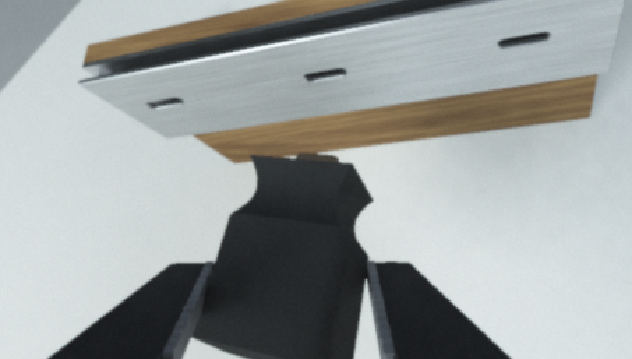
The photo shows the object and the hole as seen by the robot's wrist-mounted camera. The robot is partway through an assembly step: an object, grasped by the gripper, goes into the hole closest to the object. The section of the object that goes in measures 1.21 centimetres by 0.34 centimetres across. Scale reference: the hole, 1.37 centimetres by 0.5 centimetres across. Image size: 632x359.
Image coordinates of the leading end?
[318, 156]
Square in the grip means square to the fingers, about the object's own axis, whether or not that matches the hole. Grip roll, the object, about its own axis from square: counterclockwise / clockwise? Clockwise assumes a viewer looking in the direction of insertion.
counterclockwise
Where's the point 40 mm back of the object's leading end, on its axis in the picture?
[279, 323]
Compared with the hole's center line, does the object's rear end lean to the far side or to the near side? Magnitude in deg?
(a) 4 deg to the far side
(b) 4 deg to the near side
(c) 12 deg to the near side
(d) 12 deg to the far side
b
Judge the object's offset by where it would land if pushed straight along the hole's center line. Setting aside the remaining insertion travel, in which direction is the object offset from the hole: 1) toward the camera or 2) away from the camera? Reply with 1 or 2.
1
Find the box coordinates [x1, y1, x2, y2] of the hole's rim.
[303, 69, 346, 81]
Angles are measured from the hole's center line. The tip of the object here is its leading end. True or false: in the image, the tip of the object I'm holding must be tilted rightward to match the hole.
False
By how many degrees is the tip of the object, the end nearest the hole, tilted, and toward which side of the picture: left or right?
13° to the right
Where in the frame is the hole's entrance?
[325, 75]
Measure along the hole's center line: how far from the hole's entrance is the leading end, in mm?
28.1 mm
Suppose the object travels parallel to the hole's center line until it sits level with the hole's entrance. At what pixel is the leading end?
[316, 63]
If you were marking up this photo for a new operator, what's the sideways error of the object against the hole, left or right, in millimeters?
Left, 2.5 mm
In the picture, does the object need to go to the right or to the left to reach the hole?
It needs to go to the right.
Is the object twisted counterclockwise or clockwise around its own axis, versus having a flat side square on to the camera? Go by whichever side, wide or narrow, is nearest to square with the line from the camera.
counterclockwise
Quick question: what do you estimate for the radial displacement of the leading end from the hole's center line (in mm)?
7.8 mm
